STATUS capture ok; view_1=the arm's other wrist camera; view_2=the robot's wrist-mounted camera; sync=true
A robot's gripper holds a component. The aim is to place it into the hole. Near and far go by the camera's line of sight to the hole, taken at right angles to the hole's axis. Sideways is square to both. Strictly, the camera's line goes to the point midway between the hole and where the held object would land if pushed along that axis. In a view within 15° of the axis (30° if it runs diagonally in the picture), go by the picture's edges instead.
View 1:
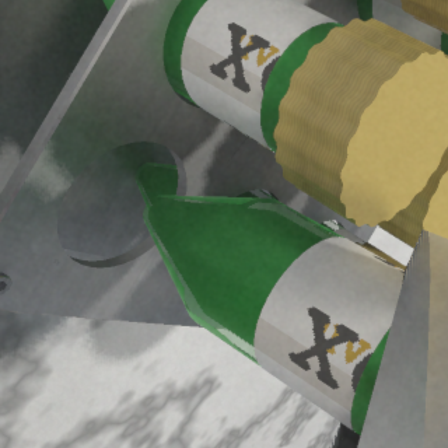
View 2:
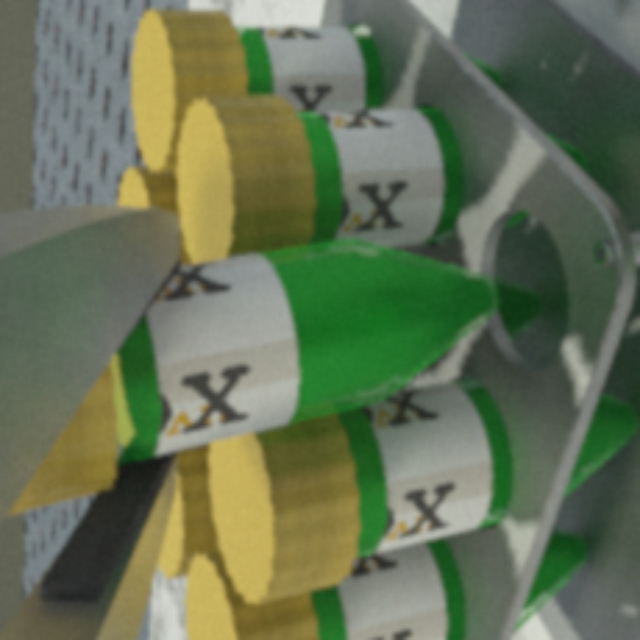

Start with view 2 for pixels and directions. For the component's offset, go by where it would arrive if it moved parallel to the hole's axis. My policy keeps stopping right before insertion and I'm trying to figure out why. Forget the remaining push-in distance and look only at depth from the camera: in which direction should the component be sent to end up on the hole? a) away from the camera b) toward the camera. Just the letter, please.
b
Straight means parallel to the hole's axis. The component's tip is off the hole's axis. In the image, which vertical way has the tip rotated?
Up
